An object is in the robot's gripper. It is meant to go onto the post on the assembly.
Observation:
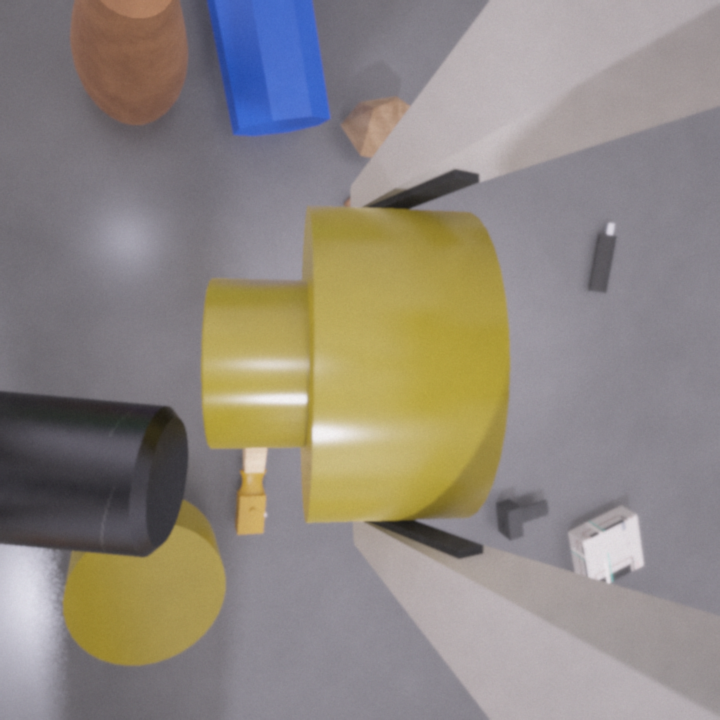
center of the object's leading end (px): x=211, y=363
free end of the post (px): x=169, y=480
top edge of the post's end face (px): x=177, y=417
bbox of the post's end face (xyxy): [145, 418, 188, 546]
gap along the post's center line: 2.6 mm
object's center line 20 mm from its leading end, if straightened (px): x=319, y=372
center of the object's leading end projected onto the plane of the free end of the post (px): x=197, y=361
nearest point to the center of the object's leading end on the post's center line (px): x=184, y=482

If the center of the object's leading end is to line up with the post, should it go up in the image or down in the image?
down

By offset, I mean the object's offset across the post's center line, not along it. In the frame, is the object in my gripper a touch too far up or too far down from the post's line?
up

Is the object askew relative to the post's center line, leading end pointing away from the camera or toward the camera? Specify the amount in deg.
7° toward

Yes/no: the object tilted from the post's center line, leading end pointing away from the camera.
no

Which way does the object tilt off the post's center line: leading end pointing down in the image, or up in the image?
down

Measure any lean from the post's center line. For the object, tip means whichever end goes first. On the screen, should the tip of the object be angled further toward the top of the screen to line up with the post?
Yes

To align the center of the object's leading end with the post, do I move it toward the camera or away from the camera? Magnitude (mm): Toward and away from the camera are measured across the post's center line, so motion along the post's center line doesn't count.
8.5 mm toward

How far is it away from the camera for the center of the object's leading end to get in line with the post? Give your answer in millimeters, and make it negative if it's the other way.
-8.5
